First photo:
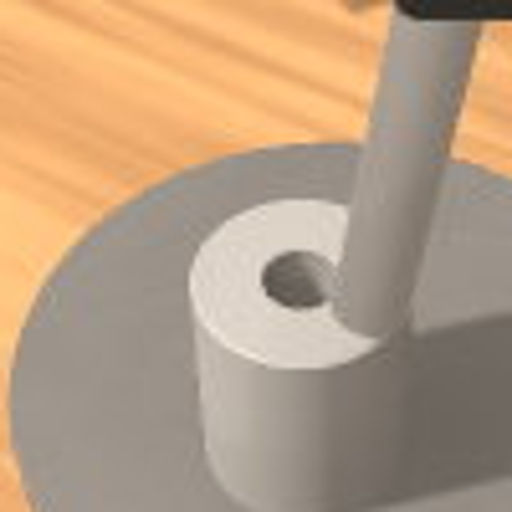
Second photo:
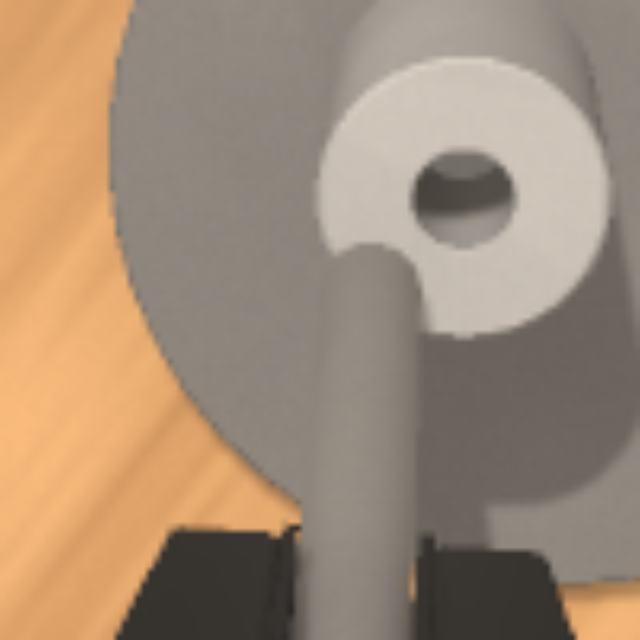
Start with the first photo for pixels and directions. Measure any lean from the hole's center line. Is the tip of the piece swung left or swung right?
It's swung left.

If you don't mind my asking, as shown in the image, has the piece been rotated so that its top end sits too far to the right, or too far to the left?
Its top end sits 7.6° too far to the right.

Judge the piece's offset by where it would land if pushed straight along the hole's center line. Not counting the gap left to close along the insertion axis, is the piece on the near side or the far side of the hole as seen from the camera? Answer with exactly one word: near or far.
near

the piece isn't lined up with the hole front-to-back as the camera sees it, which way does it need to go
back, away from the camera

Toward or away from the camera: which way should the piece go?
Away from the camera

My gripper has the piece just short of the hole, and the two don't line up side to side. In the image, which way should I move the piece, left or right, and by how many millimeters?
Left, 6.2 mm

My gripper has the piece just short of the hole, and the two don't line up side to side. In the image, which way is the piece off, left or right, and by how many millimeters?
Right, 6.2 mm

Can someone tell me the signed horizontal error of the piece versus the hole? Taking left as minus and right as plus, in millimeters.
+6.2 mm
